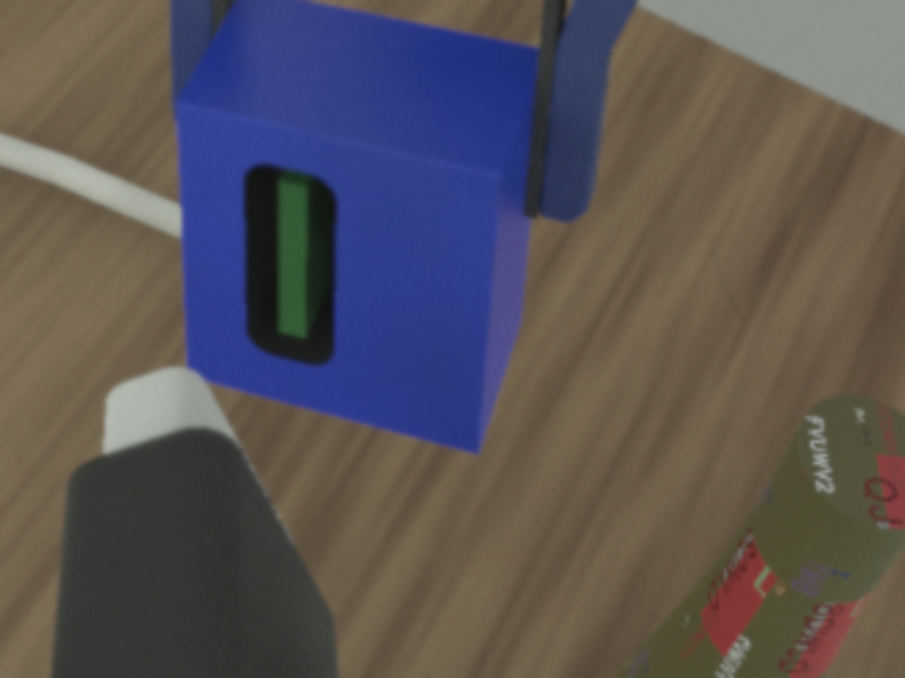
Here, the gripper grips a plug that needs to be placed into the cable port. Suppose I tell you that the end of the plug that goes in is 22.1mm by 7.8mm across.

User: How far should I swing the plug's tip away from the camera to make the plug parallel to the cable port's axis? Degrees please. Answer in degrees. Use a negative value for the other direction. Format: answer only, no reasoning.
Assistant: -13
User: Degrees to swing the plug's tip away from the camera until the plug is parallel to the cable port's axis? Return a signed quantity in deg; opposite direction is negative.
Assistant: -13
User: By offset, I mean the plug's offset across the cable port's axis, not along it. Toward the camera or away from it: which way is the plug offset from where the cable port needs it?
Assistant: Away
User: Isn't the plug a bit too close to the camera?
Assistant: No
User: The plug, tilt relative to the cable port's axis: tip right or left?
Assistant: Left
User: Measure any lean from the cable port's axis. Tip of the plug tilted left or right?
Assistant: Left
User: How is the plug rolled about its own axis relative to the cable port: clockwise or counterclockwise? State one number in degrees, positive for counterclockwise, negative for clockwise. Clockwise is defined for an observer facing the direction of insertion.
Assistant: 23
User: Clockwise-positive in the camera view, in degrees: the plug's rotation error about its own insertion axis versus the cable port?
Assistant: -23°
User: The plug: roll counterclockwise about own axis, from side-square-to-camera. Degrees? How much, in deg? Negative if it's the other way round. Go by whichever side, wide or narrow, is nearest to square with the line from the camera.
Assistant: 23
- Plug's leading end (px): (203, 476)
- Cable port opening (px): (289, 268)
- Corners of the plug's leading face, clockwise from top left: (96, 390), (192, 356), (304, 558), (213, 588)
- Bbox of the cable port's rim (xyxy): [242, 157, 337, 372]
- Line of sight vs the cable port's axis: 48°
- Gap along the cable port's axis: 21.3 mm
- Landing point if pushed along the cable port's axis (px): (290, 285)
